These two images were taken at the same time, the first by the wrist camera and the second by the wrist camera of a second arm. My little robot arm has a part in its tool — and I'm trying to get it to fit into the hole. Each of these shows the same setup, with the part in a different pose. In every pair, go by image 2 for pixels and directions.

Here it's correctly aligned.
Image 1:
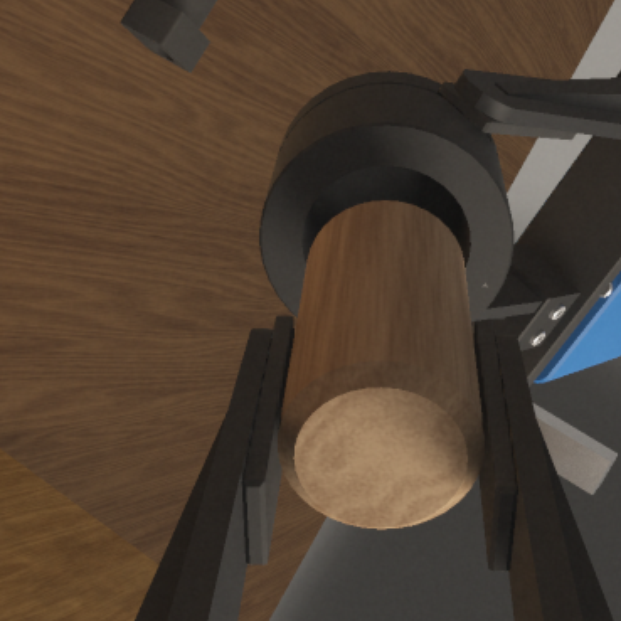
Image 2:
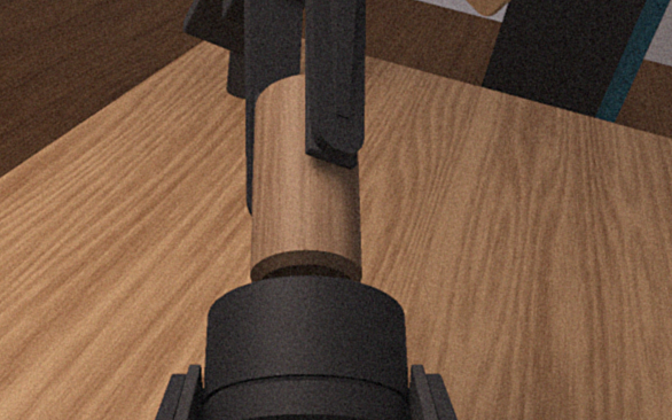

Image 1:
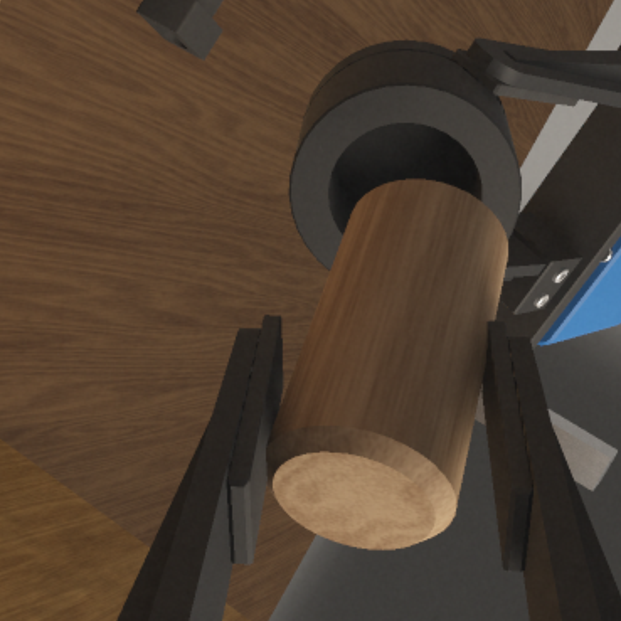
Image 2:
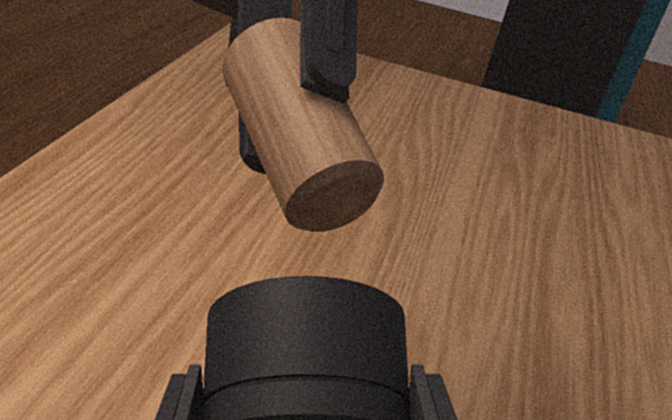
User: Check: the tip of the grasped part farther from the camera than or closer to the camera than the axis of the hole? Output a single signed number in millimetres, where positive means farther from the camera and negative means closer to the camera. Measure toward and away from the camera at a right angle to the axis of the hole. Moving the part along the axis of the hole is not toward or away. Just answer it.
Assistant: 0
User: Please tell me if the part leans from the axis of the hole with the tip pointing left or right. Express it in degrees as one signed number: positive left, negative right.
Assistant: -21
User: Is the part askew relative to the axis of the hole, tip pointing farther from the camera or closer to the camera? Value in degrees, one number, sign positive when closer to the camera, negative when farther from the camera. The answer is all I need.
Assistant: 1
